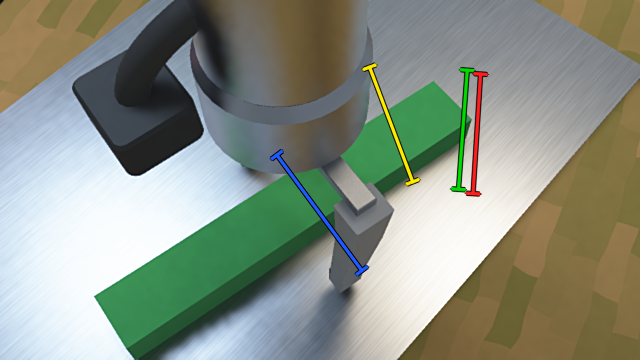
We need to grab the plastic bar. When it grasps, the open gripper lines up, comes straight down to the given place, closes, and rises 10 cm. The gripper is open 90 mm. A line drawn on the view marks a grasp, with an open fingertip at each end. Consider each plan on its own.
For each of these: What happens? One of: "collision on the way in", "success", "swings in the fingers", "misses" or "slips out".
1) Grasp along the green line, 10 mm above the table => slips out
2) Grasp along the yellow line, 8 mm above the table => swings in the fingers
